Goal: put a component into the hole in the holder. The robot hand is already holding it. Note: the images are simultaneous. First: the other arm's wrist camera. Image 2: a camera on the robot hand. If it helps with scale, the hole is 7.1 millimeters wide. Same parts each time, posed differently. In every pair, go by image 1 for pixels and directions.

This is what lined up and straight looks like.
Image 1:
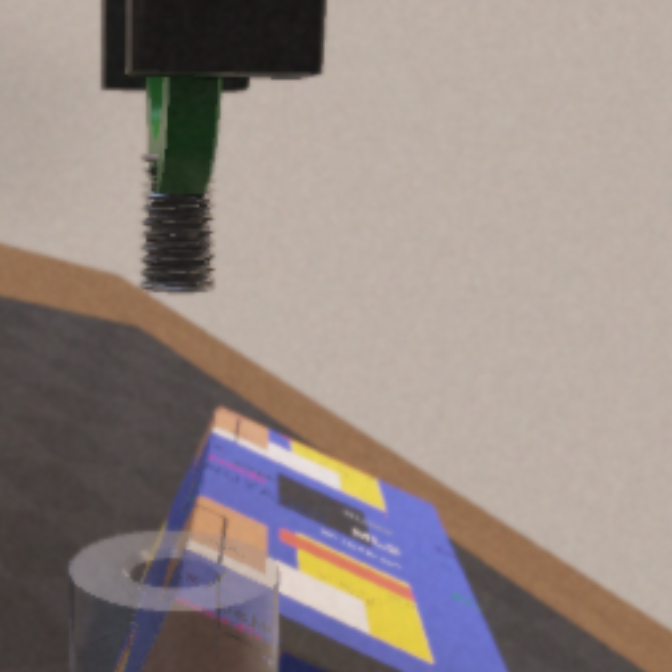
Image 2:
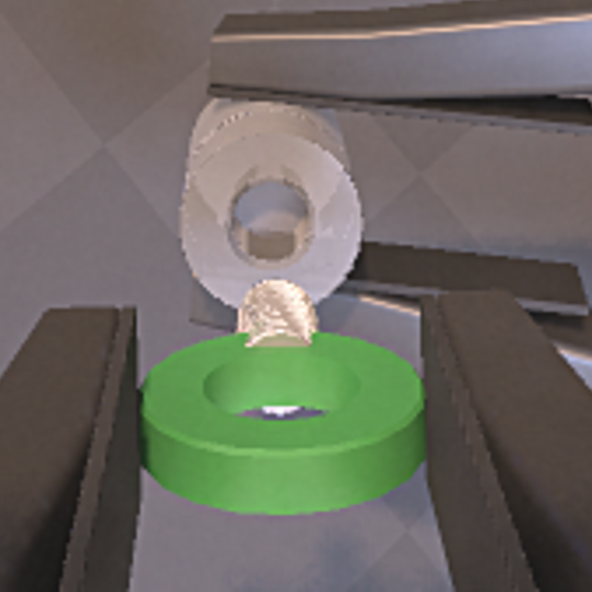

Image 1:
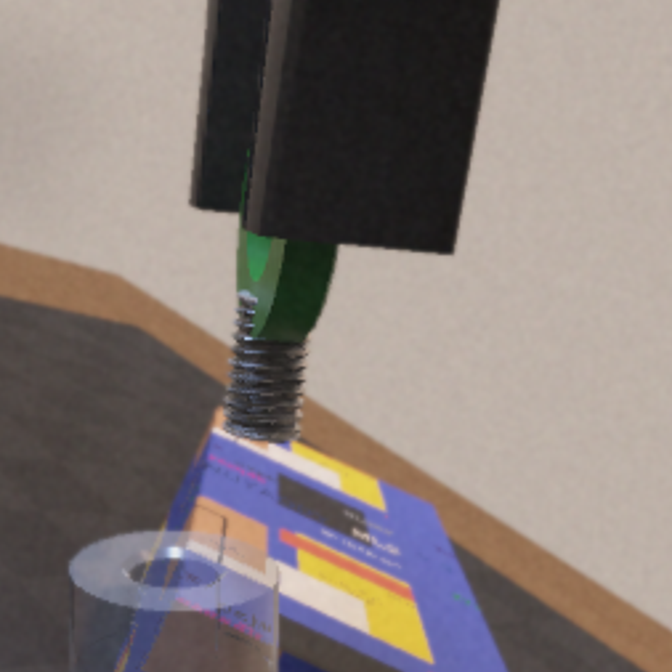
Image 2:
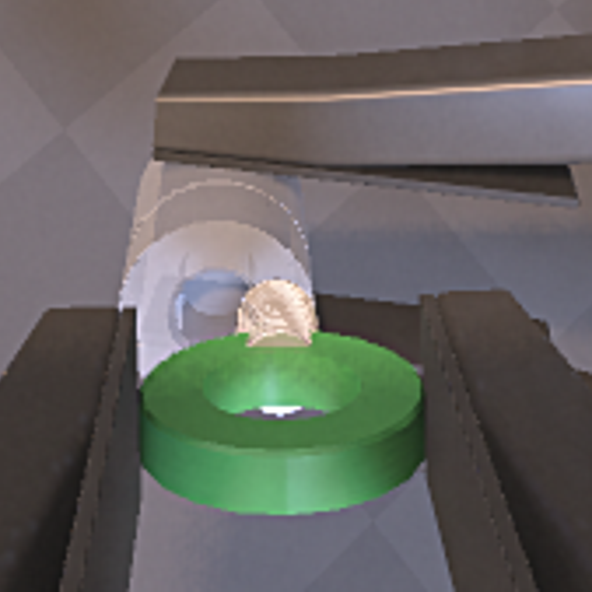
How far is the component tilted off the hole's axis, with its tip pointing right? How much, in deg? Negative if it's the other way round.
-5
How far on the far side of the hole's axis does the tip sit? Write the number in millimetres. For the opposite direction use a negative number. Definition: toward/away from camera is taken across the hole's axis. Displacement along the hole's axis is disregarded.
-4
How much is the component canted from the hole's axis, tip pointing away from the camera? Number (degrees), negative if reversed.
-1
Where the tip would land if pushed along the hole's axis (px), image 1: [256, 589]
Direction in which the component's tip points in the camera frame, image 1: [-0.11, 0.99, 0.10]
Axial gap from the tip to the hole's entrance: 12 mm

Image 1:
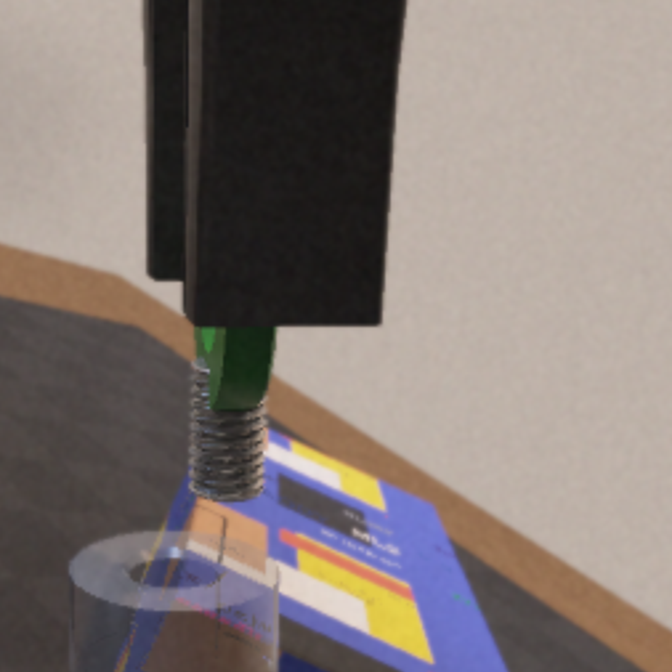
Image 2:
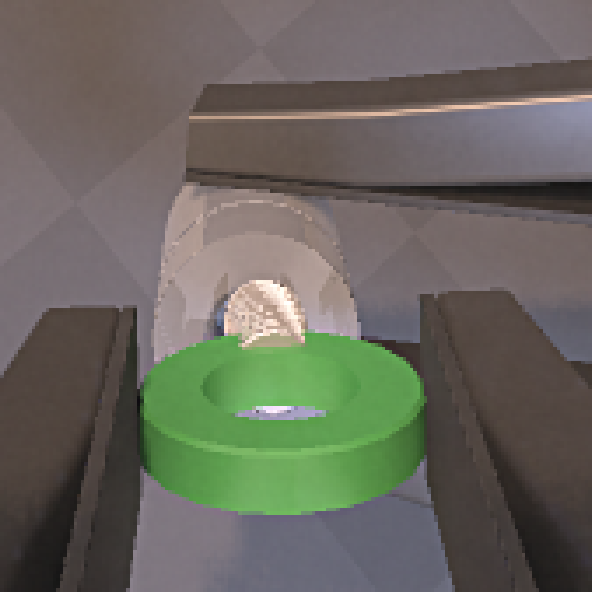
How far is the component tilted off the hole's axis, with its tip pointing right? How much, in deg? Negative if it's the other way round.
0
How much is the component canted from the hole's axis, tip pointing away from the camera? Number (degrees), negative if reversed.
3
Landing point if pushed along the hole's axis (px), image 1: [224, 568]
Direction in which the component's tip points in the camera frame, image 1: [-0.01, 0.99, 0.16]
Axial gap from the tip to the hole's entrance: 6 mm

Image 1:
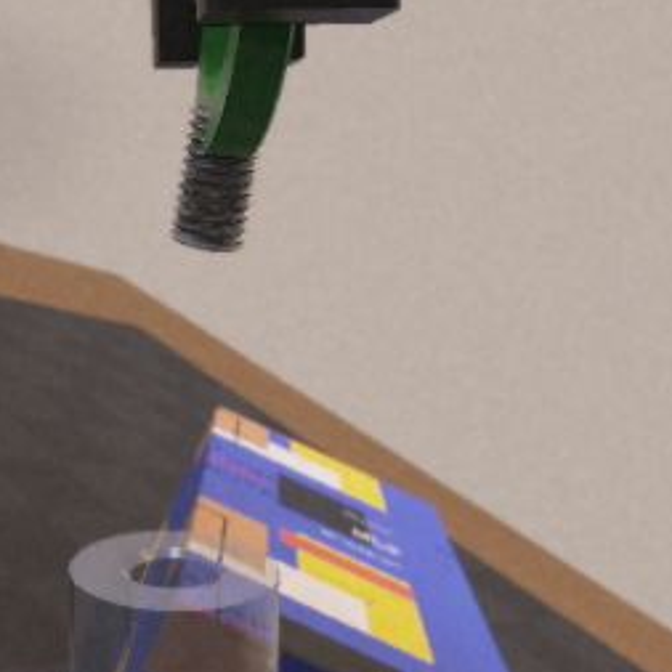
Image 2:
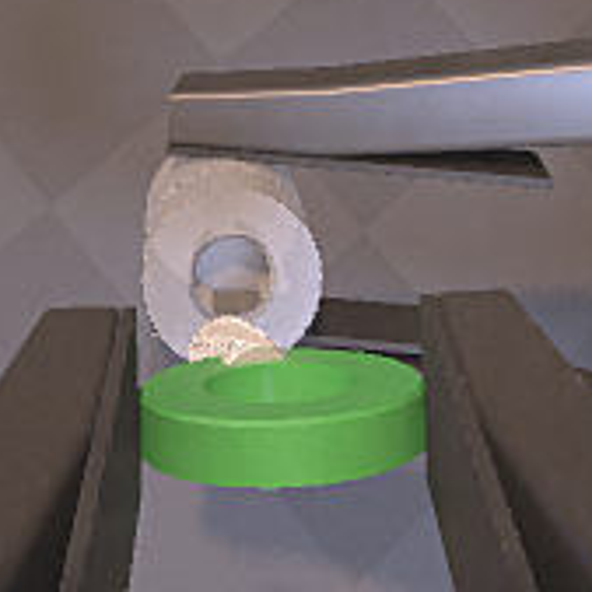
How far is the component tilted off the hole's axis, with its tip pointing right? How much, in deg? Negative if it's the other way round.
-9
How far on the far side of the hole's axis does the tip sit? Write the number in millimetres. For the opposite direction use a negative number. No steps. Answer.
2
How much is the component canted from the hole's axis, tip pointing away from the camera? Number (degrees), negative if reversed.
10
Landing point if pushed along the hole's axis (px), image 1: [201, 558]
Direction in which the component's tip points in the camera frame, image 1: [-0.16, 0.95, 0.29]
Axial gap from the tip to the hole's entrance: 25 mm

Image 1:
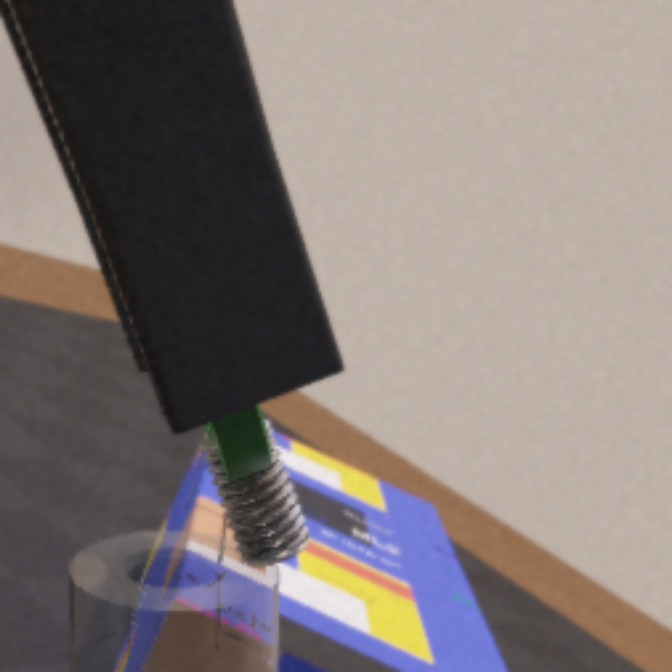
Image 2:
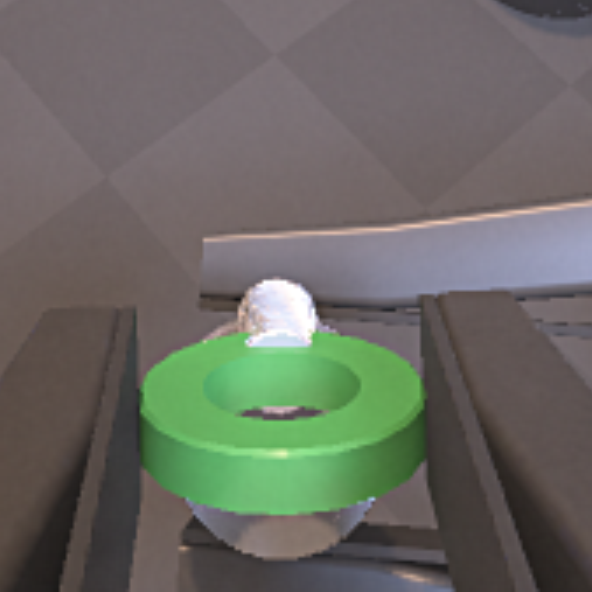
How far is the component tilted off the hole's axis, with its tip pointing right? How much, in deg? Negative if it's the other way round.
20
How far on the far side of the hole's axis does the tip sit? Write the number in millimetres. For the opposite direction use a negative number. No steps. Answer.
1
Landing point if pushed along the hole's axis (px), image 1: [276, 563]
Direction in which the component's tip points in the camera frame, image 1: [0.34, 0.94, 0.10]
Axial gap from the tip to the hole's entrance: 1 mm
